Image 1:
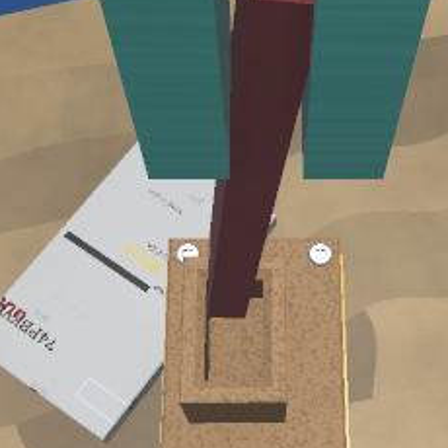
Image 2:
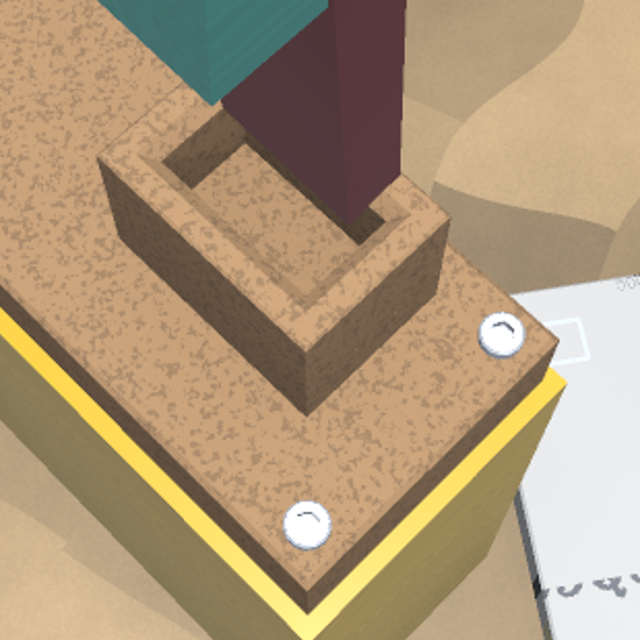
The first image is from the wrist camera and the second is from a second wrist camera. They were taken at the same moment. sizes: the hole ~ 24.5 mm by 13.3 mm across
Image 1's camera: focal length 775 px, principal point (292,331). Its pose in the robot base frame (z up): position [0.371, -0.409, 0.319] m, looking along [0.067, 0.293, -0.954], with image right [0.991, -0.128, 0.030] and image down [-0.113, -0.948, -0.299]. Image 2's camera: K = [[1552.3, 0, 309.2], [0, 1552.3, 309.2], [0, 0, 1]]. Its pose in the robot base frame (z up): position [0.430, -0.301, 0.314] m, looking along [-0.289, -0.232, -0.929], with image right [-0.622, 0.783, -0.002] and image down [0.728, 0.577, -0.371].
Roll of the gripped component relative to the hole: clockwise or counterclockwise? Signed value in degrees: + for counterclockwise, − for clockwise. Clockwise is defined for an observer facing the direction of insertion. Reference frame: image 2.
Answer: 0.0
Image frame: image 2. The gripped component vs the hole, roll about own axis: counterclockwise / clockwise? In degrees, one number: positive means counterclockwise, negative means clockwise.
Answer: 0.0
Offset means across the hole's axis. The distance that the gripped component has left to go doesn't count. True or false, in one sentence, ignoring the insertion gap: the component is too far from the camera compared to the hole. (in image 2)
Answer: False, it is not too far from the camera.
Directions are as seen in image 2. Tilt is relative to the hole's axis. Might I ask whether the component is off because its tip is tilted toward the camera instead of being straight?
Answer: No
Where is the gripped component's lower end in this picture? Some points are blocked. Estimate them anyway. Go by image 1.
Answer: (226,276)
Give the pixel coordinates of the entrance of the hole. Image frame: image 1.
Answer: (233,326)
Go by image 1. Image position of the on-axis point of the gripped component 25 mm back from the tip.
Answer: (237,218)
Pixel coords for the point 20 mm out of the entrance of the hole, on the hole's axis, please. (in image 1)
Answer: (229,296)
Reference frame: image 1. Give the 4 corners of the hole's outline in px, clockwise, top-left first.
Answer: (205,276), (263,276), (263,378), (203,379)
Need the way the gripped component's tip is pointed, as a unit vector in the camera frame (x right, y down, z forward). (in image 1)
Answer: [-0.15, 0.36, 0.92]
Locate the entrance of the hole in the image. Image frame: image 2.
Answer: (272,183)
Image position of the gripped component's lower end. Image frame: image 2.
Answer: (310,142)
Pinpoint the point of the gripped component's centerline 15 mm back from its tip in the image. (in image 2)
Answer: (304,88)
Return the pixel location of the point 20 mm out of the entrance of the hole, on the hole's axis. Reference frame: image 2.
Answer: (267,98)
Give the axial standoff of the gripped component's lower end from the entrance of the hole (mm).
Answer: 16.6 mm
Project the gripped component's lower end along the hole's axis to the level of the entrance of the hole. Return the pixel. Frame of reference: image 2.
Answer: (310,209)
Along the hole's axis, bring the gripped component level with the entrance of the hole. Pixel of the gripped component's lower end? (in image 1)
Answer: (230,303)
